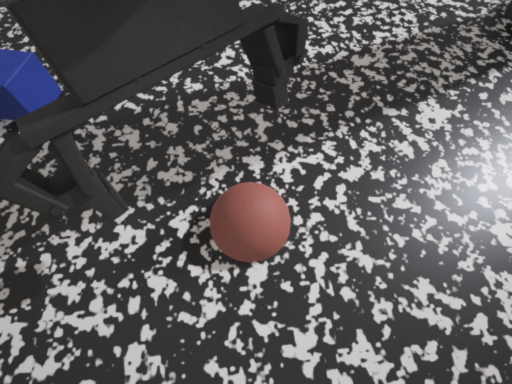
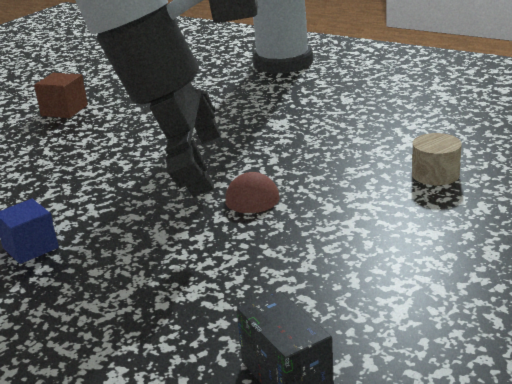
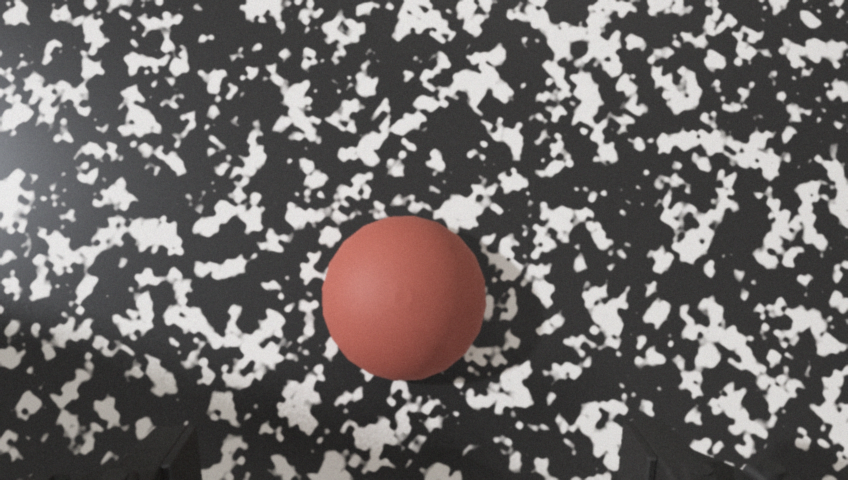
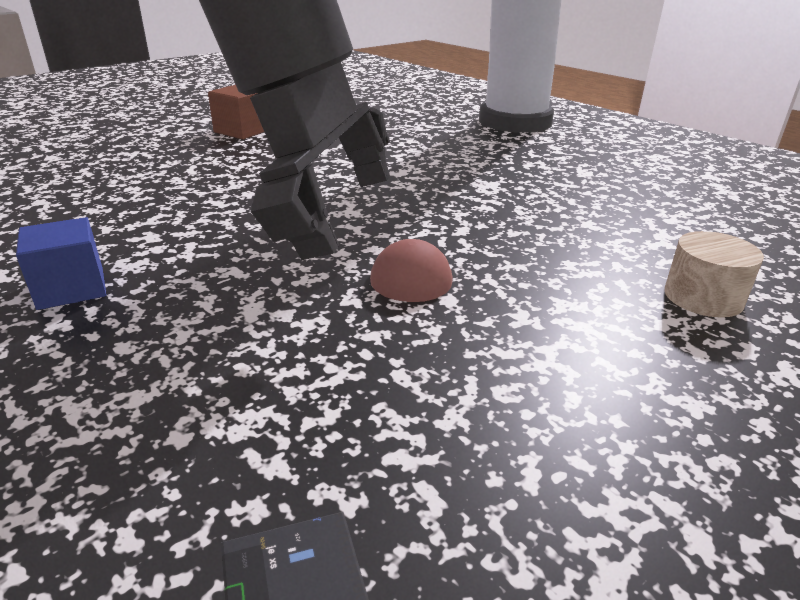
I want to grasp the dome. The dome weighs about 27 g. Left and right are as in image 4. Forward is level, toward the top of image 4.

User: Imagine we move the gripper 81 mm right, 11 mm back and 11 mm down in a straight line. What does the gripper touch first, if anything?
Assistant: Nothing
